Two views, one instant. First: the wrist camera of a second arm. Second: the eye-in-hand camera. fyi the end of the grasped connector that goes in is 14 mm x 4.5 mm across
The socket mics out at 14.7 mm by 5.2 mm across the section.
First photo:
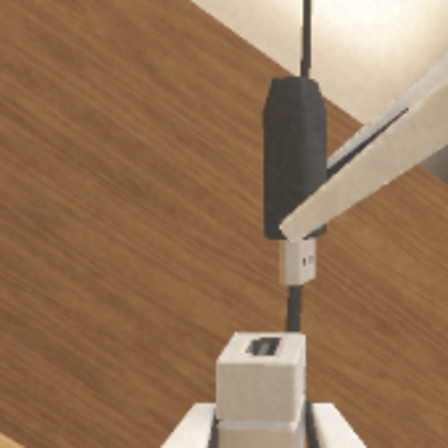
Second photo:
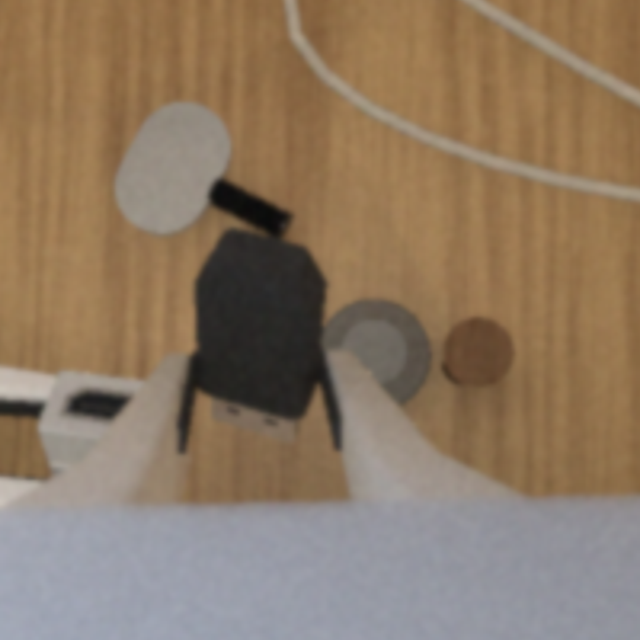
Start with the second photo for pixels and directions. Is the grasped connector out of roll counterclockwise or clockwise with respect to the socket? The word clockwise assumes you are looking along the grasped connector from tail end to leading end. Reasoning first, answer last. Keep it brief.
Across its leading end, its midline runs from (216,409) to (298,434)
Matched to the socket, that would run from (214,414) to (299,428)
So it's rolled about 9° clockwise
So: Clockwise
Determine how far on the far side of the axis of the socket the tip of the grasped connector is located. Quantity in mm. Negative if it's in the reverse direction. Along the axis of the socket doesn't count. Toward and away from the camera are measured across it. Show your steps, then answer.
The second photo: leading end at (256,421), socket at (110,406)
The first photo: leading end at (296,282), socket at (263,346)
Let g be the gap along the axis, d the offset away from the second photo's camera, and s the offset to the right in the second photo
s ≈ 23.8 mm
In the second photo it looks -7.3 mm out along the axis: 0.61 g + 0.79 d - 0.08 s = -7.3
In the first photo it looks 12.8 mm out along the axis: 0.98 g - 0.05 d + 0.21 s = 12.8
Solving: g = 7.3 mm, d = -12.5 mm
So: -12.5
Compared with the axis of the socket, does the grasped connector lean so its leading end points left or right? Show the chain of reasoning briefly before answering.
Leading end at (256,421)
30 mm back along its center line: (260,295)
If it were straight, that would be at (252,295)
The difference has a component of 7.9 px right
At about 7.15 px/mm, that's 7.9 / 7.15 = 1.1 mm
Its tail end leans asin(1.1 / 30) = 2° that way, so its leading end points left
So: Left
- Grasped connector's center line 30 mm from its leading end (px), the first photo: (296,125)
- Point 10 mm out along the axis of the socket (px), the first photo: (262,289)
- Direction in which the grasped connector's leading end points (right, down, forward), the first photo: [0.01, 0.97, 0.24]
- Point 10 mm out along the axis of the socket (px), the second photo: (103,370)
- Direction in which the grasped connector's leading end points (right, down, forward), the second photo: [0.01, 0.64, 0.77]
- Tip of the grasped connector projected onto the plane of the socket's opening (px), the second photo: (257,447)
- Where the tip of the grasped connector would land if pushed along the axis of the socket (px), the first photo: (296,318)
